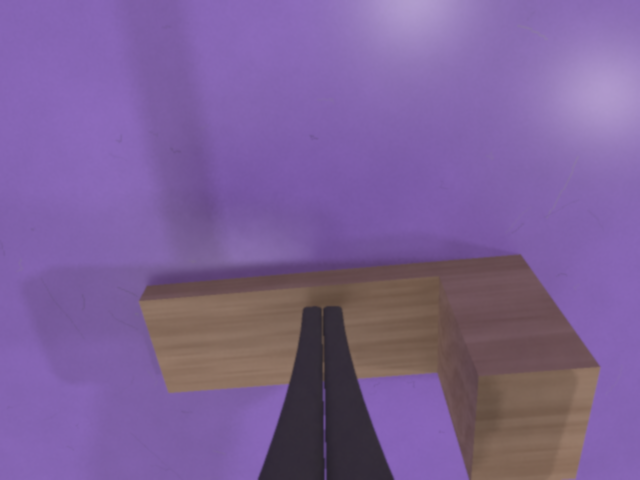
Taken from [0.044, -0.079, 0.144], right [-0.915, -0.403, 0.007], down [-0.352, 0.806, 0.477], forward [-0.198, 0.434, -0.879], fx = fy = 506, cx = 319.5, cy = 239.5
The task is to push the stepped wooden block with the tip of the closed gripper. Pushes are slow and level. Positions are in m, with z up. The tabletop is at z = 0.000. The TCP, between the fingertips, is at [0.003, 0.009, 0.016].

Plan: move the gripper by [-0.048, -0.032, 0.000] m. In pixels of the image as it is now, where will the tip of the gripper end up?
[507, 290]

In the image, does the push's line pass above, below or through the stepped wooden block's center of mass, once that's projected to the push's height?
Above it

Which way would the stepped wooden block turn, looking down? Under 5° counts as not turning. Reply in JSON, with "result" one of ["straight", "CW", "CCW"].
{"result": "CW"}

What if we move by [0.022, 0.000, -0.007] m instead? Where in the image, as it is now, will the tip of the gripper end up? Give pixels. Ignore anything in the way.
[260, 281]

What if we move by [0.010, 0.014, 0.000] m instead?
[276, 339]
